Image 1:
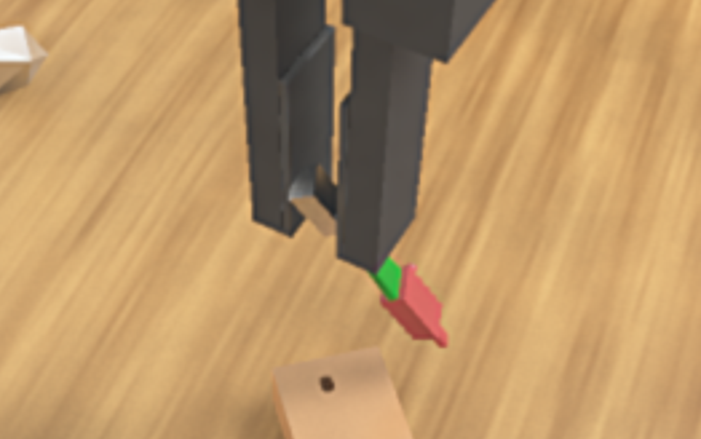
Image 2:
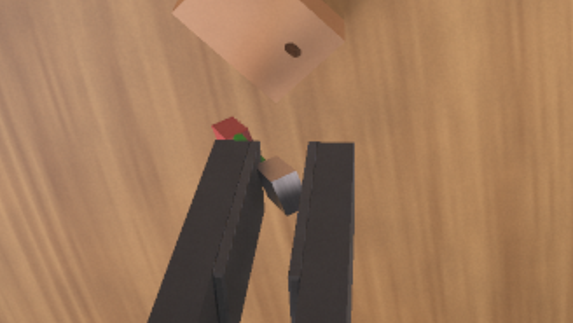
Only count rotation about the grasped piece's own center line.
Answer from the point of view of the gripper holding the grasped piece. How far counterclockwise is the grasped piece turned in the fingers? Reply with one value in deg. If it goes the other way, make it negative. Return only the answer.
+22
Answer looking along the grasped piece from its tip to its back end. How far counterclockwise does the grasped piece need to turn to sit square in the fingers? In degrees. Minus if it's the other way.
+22
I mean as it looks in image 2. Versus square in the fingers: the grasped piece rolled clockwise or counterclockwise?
Counterclockwise
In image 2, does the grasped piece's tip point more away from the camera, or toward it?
Away
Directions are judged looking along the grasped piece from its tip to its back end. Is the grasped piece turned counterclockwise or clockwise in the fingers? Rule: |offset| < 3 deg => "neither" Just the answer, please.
Clockwise
